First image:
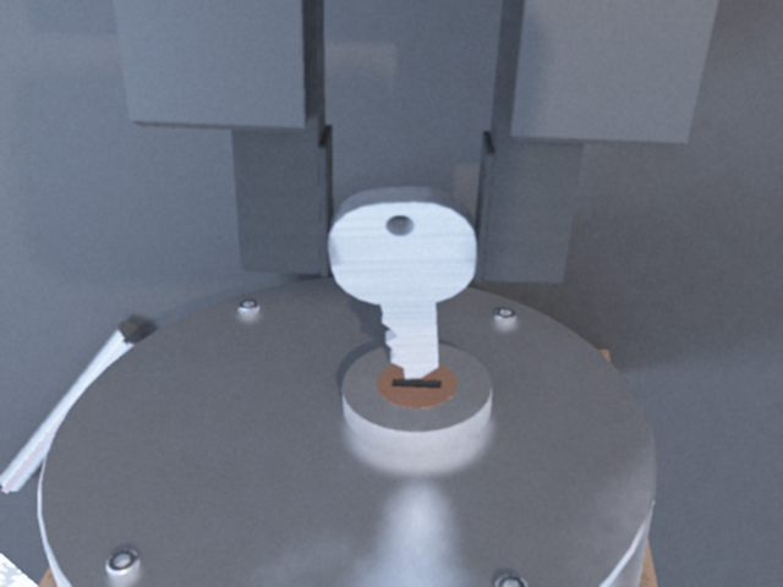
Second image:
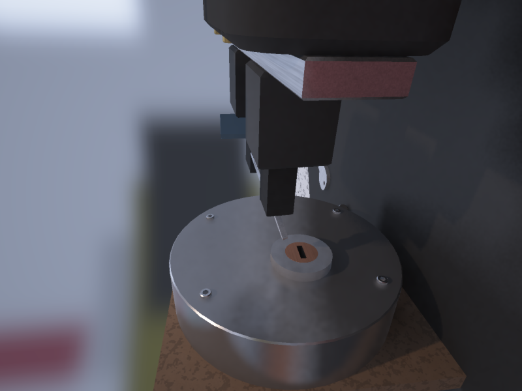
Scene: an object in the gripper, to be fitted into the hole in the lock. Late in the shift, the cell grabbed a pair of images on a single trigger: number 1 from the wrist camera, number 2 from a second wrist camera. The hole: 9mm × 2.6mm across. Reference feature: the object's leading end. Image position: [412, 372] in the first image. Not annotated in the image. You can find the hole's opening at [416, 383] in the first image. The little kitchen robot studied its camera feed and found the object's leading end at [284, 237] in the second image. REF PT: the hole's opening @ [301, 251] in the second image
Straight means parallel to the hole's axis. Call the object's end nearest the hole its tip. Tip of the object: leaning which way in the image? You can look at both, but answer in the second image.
Right

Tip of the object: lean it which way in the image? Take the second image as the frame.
Left

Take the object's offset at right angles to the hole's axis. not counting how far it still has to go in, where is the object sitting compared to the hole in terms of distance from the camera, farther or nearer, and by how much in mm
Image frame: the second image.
nearer, 2.2 mm

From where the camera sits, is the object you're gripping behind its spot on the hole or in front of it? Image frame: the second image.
In front

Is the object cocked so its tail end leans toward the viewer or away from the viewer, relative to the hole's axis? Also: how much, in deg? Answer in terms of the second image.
4° toward

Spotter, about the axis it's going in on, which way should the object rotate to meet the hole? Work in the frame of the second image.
Clockwise

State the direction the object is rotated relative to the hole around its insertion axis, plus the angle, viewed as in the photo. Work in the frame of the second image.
counterclockwise, 4°

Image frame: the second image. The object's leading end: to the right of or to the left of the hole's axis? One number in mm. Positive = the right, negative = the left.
-7.8

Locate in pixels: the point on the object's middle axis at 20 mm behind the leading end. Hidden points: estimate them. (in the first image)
[406, 295]

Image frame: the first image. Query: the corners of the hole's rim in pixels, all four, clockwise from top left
[392, 378], [441, 380], [440, 388], [391, 386]

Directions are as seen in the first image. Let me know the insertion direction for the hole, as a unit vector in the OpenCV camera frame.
[0.03, 0.86, 0.50]

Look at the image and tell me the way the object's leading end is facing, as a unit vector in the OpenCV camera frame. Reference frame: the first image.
[0.06, 0.66, 0.74]

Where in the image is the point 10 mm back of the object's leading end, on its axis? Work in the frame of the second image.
[278, 219]

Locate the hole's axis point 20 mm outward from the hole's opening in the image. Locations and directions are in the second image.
[305, 213]

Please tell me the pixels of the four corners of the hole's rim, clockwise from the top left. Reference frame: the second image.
[296, 245], [301, 245], [306, 258], [300, 258]

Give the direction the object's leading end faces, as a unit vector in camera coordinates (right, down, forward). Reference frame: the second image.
[0.29, 0.84, 0.46]

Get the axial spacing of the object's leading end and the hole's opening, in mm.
8.3

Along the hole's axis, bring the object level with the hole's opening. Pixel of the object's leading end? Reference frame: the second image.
[283, 253]

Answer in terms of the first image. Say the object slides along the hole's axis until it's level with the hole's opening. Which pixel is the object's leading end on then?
[413, 411]

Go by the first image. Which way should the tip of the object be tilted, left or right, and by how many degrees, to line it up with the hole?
Left, 2 degrees

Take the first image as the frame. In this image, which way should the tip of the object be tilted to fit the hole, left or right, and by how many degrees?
Left, 2 degrees
